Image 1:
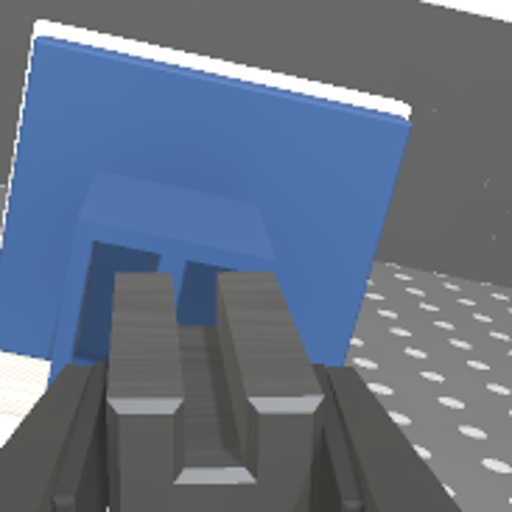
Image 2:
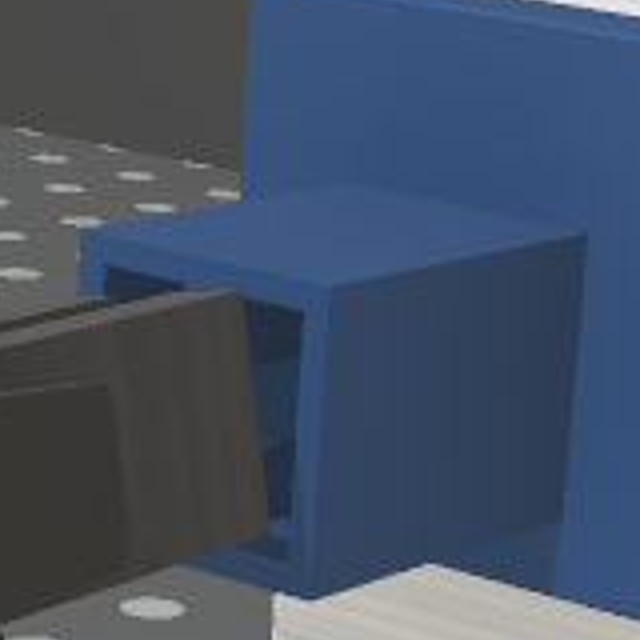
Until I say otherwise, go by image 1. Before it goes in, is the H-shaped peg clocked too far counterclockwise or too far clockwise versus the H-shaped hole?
counterclockwise
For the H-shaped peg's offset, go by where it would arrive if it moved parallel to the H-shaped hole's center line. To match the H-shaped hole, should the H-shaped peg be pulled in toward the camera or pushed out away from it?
Pushed out
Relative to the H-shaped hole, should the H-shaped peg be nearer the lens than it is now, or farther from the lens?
Farther
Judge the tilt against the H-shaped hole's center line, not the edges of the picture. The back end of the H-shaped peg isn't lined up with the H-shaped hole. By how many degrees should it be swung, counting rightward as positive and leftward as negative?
-2°
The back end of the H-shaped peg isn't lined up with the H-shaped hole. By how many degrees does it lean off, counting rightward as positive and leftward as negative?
+2°
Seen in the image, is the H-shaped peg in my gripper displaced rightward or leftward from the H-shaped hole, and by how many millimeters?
Rightward, 5 mm
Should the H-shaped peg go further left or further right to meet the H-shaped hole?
left
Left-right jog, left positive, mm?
5 mm
